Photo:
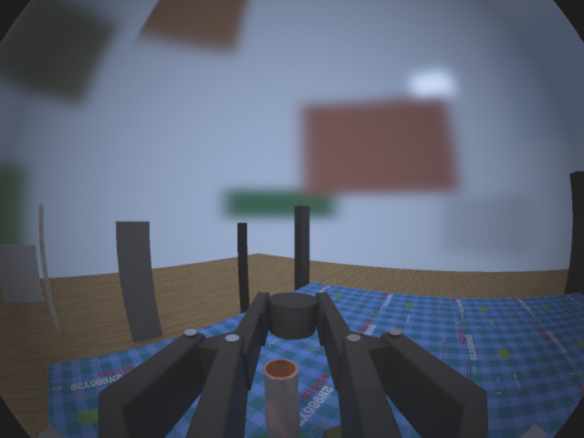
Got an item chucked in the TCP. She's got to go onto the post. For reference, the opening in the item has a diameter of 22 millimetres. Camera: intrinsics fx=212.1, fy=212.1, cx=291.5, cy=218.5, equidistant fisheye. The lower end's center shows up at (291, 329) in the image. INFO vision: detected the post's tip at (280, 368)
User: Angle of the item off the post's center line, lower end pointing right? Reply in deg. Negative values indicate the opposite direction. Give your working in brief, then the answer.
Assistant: Lower end at (291, 329)
10 mm back along its center line: (292, 313)
If it were straight, that would be at (291, 313)
The difference has a component of 0.8 px right
At about 1.86 px/mm, that's 0.8 / 1.86 = 0.4 mm
Its upper end leans asin(0.4 / 10) = 2° that way, so its lower end points left
Final answer: -2
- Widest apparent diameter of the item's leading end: 47 px
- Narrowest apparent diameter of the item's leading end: 20 px
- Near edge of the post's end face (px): (280, 379)
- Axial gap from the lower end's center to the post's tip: 28.2 mm
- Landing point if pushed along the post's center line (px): (291, 367)
